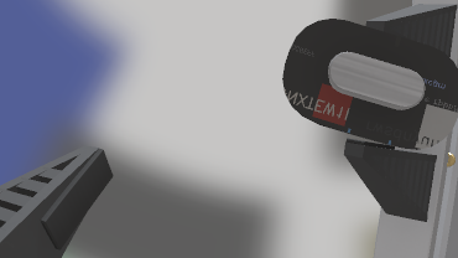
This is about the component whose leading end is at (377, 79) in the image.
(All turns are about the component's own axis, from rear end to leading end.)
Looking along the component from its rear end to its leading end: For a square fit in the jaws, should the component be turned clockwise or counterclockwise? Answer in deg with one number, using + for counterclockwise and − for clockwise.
-7

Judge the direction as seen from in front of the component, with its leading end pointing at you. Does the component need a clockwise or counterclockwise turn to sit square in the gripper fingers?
Counterclockwise
